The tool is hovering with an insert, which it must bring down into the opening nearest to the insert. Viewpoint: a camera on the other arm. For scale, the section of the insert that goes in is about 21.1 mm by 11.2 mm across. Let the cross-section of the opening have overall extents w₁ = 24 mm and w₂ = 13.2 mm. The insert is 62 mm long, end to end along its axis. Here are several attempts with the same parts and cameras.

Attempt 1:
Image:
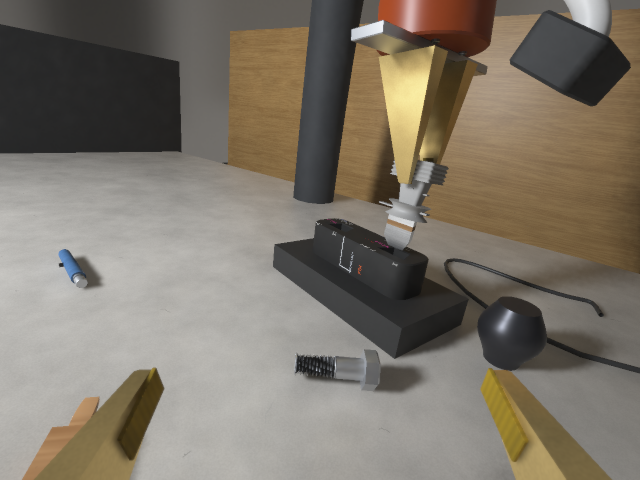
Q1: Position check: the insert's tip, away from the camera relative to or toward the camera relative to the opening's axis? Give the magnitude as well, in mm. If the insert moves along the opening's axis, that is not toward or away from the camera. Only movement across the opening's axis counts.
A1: away, 0.3 mm

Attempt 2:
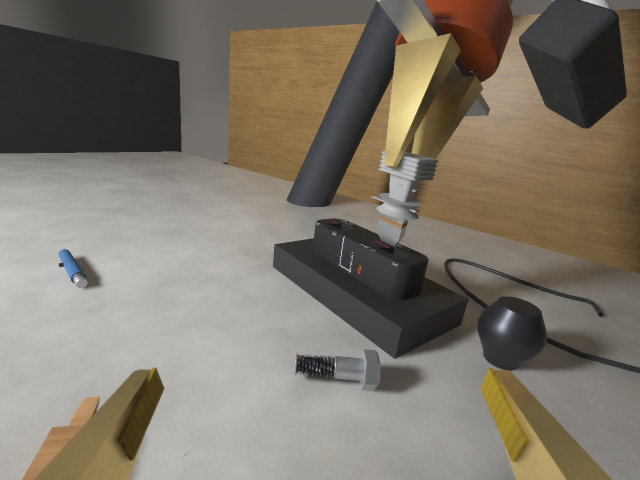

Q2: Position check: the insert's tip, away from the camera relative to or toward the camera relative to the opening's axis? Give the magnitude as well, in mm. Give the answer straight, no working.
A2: toward, 2.2 mm
